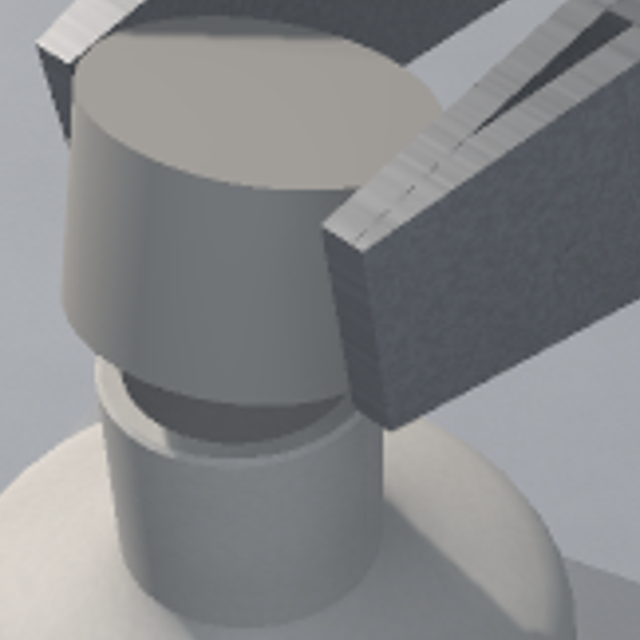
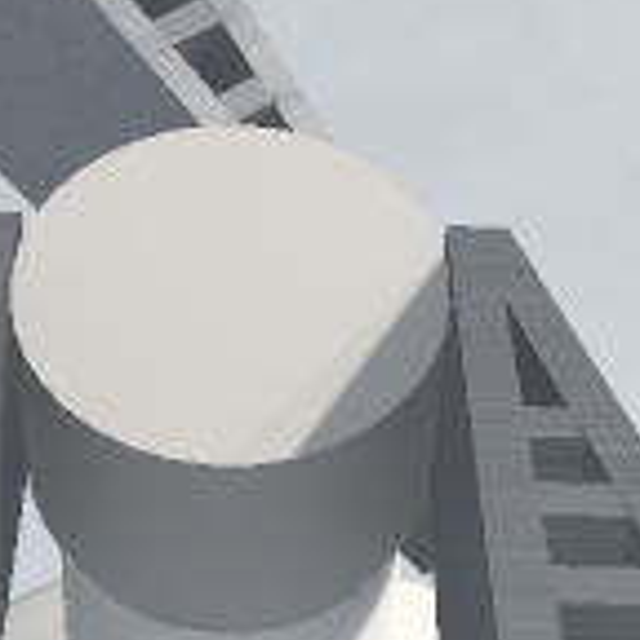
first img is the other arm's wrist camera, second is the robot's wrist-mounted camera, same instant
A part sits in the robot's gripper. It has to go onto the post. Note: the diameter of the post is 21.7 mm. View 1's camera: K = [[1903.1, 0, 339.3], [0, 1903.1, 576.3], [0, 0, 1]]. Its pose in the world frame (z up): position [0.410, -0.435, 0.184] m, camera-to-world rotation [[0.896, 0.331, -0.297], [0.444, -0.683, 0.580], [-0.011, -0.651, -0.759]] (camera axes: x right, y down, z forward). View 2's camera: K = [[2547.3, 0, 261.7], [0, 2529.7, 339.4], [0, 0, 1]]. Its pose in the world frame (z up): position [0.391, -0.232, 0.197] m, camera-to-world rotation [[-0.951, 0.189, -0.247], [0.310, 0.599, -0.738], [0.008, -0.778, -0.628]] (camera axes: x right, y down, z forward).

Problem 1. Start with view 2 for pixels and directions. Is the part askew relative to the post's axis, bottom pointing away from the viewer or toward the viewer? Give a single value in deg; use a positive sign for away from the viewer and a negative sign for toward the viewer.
13.2
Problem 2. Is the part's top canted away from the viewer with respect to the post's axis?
no
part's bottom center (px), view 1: (234, 308)
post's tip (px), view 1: (239, 358)
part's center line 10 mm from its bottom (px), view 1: (250, 185)
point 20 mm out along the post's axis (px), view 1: (224, 137)
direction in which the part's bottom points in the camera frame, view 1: [-0.14, 0.76, 0.63]
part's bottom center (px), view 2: (229, 453)
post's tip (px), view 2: (230, 516)
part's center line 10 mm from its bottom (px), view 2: (230, 356)
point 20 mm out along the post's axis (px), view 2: (230, 266)
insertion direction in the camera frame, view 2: [-0.01, 0.78, 0.63]
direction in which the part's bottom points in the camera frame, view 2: [-0.01, 0.61, 0.79]
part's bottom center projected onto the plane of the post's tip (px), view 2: (229, 514)
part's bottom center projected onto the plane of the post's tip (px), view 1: (238, 360)
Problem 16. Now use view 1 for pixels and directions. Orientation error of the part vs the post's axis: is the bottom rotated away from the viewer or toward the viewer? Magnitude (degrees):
9.0 degrees toward
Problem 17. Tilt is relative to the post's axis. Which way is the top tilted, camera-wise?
Away from the camera.
